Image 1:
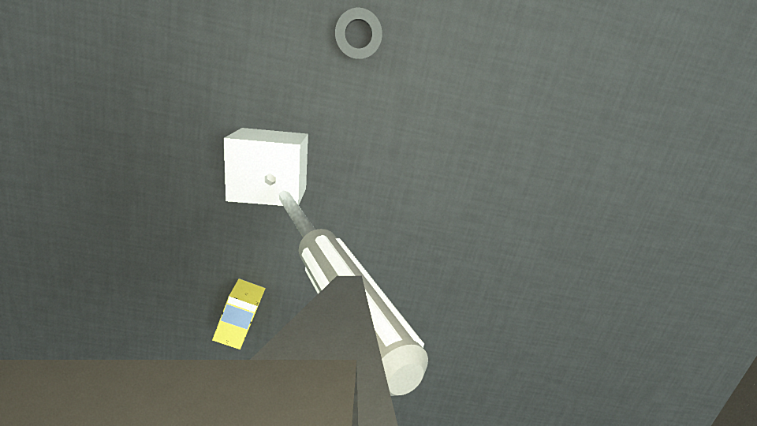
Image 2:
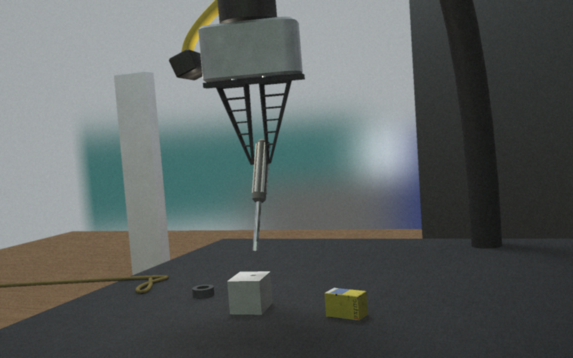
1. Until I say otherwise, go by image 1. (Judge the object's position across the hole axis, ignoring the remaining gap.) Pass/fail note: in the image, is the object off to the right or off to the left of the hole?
Off to the right
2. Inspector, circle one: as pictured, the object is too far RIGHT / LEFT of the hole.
Right
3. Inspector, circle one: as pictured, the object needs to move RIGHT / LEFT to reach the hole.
Left
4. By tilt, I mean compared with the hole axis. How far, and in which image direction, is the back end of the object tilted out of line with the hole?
22° to the right
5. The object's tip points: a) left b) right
a
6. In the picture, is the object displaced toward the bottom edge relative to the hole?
Yes
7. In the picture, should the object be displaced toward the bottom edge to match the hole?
No
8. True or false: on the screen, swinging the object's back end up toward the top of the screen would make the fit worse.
False
